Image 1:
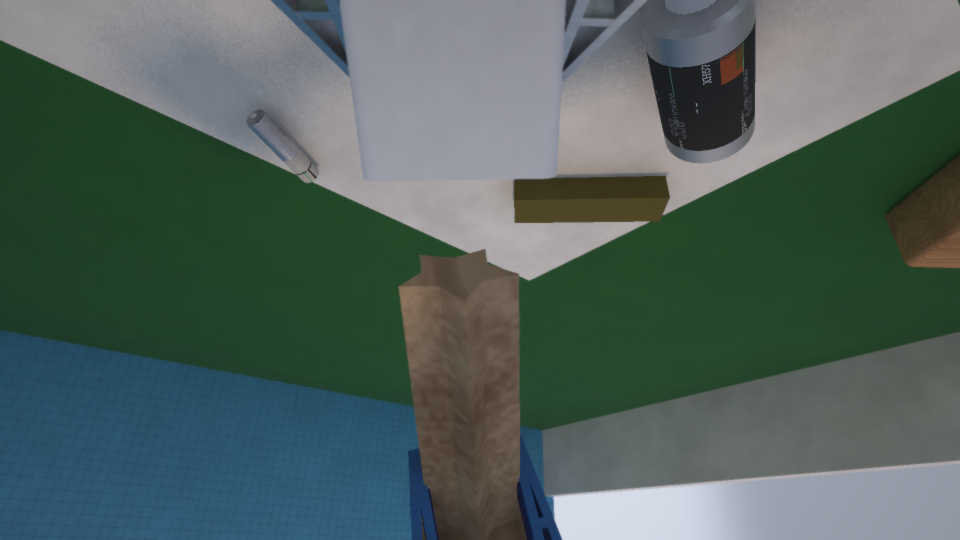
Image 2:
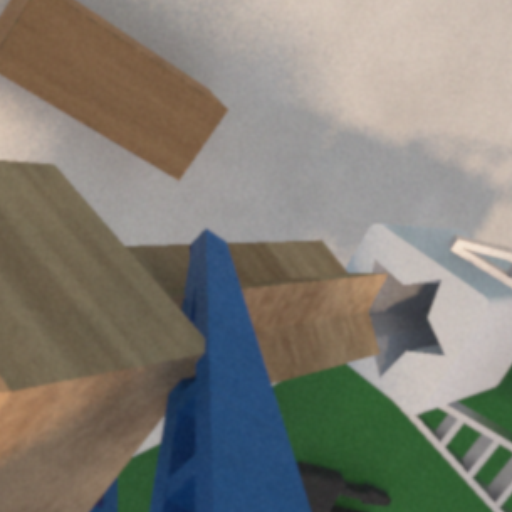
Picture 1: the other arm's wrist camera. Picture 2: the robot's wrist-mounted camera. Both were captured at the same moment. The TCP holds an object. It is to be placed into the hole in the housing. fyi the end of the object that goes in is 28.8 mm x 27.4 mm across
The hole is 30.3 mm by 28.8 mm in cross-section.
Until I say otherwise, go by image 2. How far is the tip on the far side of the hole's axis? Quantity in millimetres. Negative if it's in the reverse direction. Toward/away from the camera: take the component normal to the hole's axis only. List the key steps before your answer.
Image 2: tip at (334, 305), hole at (394, 318)
Image 1: tip at (457, 271), hole at (463, 154)
Let g be the gap along the axis, d the offset away from image 2's camera, and s the offset downward in image 2
s ≈ -4.5 mm
In image 2 it looks 13.0 mm out along the axis: 0.41 g + 0.91 d + 0.02 s = 13.0
In image 1 it looks 28.0 mm out along the axis: 0.97 g - 0.17 d + 0.17 s = 28.0
Solving: g = 29.8 mm, d = 0.9 mm
Answer: +0.9
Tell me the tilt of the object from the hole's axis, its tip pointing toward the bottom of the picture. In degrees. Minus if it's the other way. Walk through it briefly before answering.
Tip at (334, 305)
50 mm back along its center line: (209, 325)
If it were straight, that would be at (207, 317)
The difference has a component of 8.2 px toward the bottom of the picture
At about 5.52 px/mm, that's 8.2 / 5.52 = 1.5 mm
Its rear end leans asin(1.5 / 50) = 2° that way, so its tip points toward the top of the picture
Answer: -2
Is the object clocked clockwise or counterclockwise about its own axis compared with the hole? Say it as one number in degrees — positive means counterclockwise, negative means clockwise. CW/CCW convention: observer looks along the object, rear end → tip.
-10
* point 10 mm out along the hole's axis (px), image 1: (465, 199)
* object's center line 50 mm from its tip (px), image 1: (467, 425)
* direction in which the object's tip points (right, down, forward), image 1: [-0.04, -0.90, -0.44]
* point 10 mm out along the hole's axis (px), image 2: (378, 320)
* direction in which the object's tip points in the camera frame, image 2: [0.55, -0.03, 0.84]
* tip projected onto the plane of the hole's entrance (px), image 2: (389, 300)
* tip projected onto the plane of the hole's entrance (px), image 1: (451, 150)
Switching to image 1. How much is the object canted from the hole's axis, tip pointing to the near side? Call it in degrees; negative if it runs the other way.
-1
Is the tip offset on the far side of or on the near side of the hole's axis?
far side
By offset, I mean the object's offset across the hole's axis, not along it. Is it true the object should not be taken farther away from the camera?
Yes
